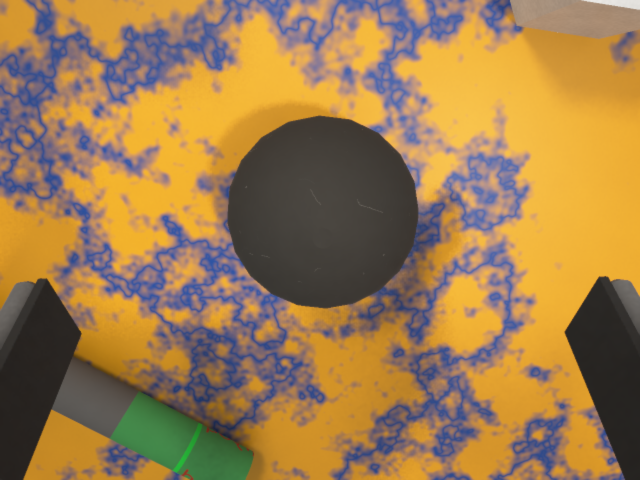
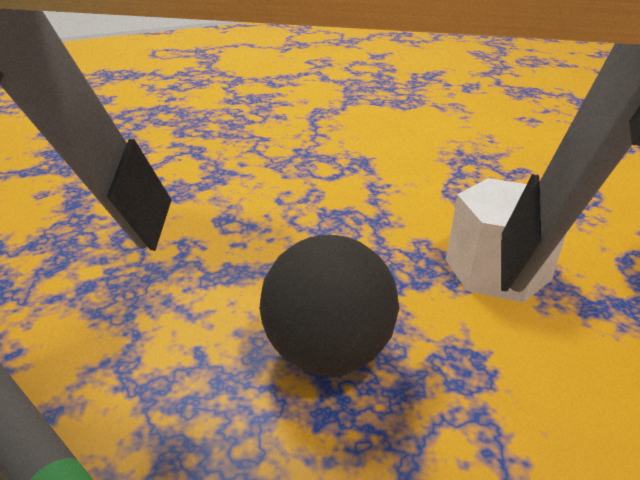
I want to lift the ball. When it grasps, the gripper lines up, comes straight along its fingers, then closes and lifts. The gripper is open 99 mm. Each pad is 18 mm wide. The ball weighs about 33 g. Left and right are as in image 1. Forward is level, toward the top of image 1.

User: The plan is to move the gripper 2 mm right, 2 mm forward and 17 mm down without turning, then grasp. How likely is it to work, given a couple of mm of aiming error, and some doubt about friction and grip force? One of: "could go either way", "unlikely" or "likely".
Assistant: unlikely

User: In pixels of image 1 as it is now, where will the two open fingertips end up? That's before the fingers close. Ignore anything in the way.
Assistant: [112, 266] and [551, 265]
